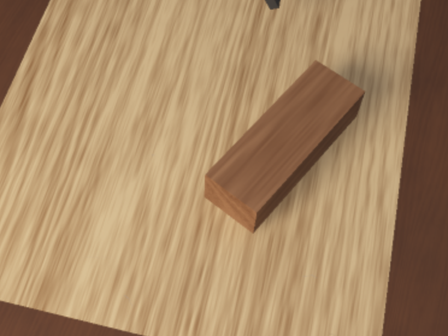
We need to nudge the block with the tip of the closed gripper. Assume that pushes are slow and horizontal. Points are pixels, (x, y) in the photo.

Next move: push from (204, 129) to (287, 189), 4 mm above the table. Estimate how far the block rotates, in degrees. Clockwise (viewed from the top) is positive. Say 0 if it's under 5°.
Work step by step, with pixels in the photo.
In the photo, it goes mostly right.
The center of mass is at (285, 143). Projected to the push's height, it's at (283, 152).
The push's line passes below the center of mass.
Pushing right, below the center of mass, turns it counterclockwise.
Answer: -38
